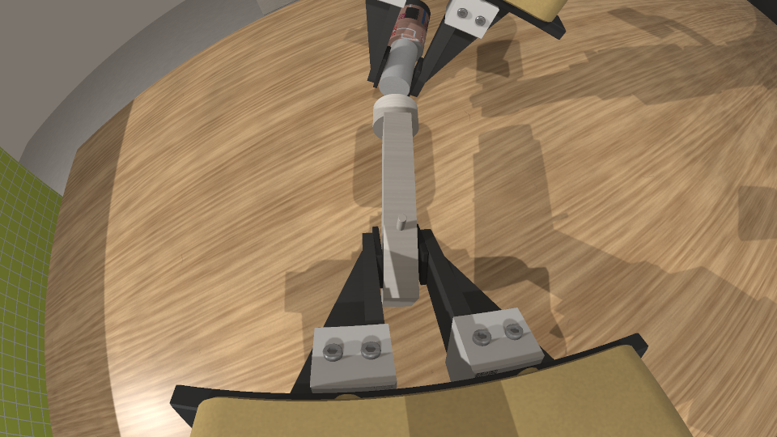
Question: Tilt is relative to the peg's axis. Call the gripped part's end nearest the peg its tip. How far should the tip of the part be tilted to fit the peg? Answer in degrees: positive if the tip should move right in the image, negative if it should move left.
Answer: +10°
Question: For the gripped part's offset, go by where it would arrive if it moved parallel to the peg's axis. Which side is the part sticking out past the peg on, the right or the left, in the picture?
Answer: right
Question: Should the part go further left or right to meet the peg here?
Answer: left
